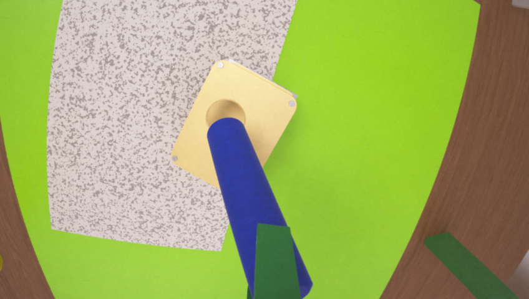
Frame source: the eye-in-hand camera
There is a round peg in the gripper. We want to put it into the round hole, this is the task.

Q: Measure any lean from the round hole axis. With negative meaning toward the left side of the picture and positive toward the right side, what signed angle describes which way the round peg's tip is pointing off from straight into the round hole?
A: -20°

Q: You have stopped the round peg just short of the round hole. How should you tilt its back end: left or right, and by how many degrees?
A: Left, 20°

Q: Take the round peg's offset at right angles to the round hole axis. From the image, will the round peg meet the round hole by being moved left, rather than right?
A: Yes

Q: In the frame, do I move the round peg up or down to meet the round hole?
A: up

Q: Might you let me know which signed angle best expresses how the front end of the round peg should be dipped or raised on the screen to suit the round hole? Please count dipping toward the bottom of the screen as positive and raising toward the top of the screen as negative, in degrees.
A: +25°

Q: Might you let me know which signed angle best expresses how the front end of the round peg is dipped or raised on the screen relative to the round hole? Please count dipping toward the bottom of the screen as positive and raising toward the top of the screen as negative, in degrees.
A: -25°

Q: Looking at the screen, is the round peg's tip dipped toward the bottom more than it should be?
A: No
